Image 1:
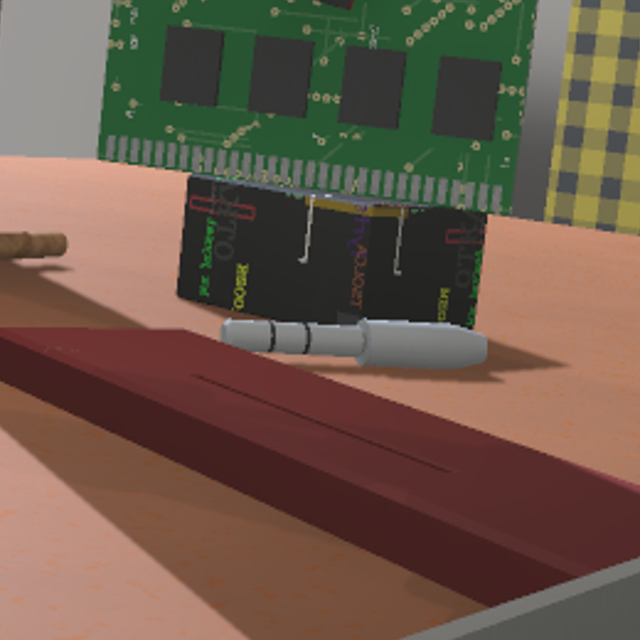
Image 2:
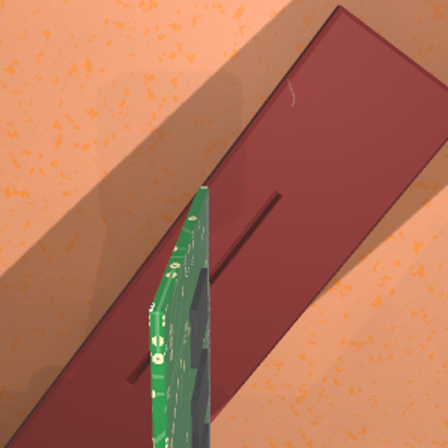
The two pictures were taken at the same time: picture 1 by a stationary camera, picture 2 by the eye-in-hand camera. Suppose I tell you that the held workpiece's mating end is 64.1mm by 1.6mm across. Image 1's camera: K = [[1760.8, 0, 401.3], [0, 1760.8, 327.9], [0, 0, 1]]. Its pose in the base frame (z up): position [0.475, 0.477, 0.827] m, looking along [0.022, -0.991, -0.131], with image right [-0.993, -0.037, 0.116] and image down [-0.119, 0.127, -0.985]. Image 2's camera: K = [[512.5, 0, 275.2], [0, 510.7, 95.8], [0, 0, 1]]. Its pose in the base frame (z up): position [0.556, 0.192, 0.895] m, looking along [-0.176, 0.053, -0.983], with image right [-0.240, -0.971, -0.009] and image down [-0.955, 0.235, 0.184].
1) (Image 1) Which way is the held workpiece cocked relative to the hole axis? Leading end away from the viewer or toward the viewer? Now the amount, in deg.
1° toward
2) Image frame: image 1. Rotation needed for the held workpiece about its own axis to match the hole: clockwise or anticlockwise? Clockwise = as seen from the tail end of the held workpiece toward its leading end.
Clockwise
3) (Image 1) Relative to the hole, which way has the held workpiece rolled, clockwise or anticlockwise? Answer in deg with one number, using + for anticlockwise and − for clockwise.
+36
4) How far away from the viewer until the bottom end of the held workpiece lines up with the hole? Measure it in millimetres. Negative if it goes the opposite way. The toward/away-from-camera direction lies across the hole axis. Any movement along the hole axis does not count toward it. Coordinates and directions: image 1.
-8.3
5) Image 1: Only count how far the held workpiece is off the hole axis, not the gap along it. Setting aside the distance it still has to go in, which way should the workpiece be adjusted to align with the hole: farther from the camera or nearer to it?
Nearer
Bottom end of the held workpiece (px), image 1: (297, 187)
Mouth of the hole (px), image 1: (311, 418)
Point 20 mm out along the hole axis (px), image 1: (327, 281)
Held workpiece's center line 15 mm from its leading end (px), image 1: (308, 84)
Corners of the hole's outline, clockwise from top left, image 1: (194, 376), (204, 375), (453, 470), (442, 470)
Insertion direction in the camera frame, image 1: [-0.12, 0.98, 0.13]
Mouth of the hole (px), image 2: (200, 293)
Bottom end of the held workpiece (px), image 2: (205, 352)
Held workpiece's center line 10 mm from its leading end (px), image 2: (197, 393)
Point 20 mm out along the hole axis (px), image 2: (186, 346)
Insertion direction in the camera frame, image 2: [0.01, -0.18, 0.98]
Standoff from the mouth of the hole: 32.3 mm
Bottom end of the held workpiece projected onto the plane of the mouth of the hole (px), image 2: (224, 263)
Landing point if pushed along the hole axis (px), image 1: (273, 404)
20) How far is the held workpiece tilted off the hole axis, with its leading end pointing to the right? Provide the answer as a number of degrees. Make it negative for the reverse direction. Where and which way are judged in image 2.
-1
